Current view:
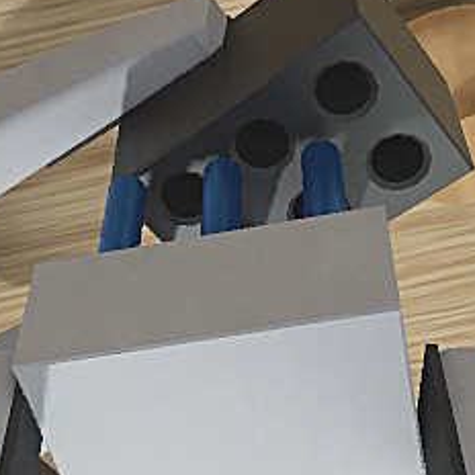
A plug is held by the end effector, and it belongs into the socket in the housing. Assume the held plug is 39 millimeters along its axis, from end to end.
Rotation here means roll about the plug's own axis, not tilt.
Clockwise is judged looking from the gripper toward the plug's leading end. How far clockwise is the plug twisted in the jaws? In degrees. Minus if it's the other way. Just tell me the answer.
-11.8
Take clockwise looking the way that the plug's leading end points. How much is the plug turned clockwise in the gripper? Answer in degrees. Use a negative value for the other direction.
-11.8
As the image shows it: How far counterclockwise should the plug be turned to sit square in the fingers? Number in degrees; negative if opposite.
-11.8
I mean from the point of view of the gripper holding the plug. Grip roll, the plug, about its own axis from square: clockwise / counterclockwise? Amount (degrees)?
11.8 degrees counterclockwise
